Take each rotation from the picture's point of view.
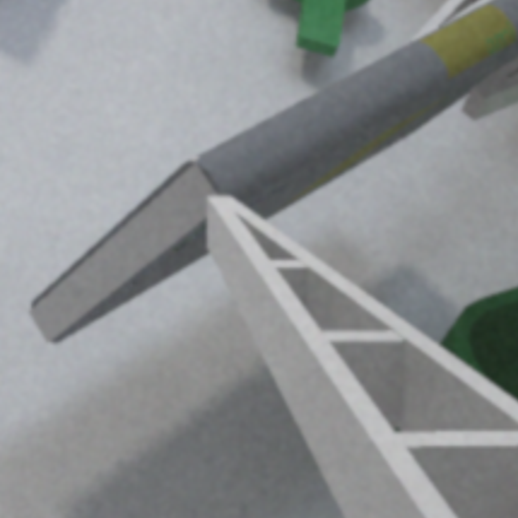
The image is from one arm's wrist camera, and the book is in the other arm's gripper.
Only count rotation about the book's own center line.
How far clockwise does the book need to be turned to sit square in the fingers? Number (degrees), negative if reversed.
-18.7
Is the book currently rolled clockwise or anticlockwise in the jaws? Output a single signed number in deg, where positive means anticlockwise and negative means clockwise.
-18.7
